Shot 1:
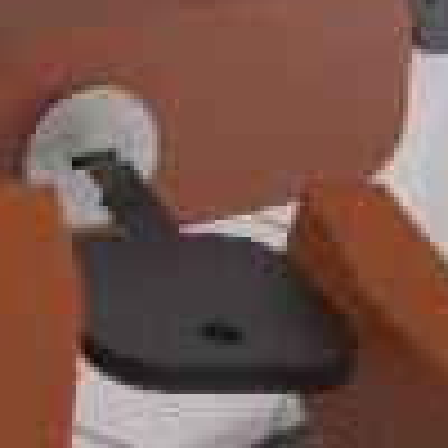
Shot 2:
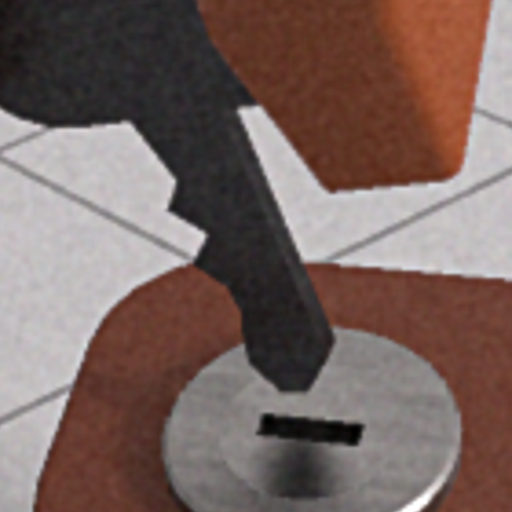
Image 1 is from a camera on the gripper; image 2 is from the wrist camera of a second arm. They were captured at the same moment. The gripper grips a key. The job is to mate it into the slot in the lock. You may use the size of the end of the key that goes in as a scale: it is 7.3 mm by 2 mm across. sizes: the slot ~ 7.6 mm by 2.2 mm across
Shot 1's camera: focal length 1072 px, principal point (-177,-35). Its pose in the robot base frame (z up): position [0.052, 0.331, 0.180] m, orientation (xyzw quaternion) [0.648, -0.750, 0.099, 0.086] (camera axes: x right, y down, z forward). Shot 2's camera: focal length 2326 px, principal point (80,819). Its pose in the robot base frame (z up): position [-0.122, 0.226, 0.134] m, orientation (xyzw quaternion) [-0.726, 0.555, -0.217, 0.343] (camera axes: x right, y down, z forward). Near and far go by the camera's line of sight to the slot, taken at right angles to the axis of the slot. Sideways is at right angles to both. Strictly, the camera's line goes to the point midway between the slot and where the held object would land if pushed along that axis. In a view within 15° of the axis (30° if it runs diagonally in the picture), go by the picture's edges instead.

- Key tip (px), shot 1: (101,162)
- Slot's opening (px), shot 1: (94,159)
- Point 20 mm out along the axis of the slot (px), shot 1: (176,218)
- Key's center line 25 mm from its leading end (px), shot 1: (155,245)
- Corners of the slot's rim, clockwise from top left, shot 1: (70,157), (117,147), (117,161), (70,171)
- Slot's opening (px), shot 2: (310,430)
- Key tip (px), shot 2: (299,383)
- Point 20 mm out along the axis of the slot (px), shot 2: (293,217)
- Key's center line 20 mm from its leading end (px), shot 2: (198,161)
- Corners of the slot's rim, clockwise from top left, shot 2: (262,413), (365,424), (358,447), (255,435)
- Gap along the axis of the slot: 3.5 mm
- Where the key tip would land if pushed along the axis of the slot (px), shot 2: (301,417)
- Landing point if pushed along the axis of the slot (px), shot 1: (88,152)

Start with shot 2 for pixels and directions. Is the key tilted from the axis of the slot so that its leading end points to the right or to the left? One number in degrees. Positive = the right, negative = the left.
+15

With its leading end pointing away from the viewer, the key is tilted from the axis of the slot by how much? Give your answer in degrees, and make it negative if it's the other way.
-6

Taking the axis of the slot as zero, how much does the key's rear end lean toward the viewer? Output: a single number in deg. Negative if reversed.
-6

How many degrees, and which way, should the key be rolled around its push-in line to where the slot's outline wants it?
5° counterclockwise.

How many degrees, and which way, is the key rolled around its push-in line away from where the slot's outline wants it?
5° clockwise.

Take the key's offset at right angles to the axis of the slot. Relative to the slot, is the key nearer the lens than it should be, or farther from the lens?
Farther

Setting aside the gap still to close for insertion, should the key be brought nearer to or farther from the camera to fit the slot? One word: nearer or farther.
nearer
